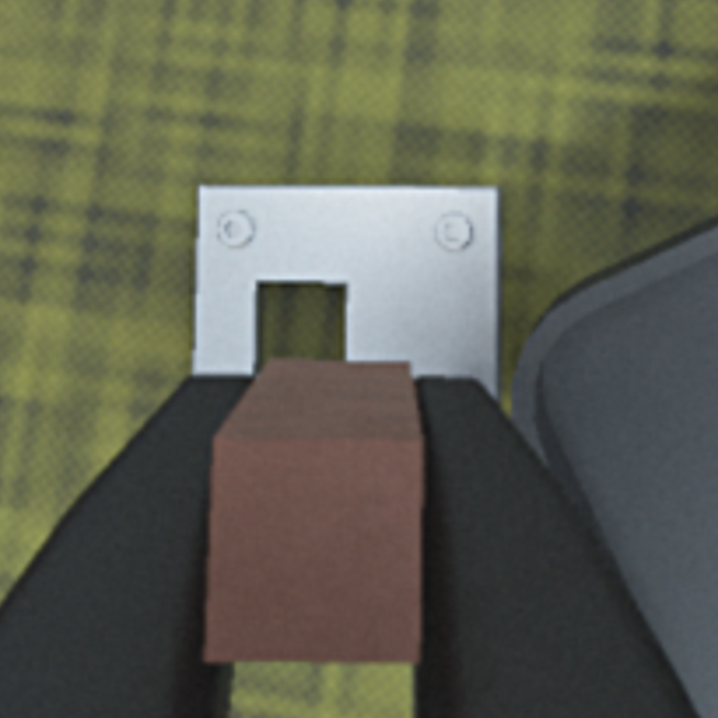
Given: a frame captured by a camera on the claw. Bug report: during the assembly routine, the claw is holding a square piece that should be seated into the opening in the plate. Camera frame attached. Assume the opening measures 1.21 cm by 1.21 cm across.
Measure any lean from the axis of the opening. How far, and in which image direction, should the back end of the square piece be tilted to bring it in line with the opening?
10° to the left

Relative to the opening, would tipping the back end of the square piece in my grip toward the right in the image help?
No

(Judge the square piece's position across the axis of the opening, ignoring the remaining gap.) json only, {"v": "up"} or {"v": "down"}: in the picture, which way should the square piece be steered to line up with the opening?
{"v": "up"}

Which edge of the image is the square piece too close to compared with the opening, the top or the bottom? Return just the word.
bottom

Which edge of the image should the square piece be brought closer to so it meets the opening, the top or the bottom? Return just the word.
top

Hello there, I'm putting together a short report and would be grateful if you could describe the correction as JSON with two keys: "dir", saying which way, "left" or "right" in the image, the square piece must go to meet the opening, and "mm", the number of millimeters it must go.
{"dir": "left", "mm": 16.1}

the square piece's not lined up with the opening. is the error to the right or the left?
to the right

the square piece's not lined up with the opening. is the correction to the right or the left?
to the left
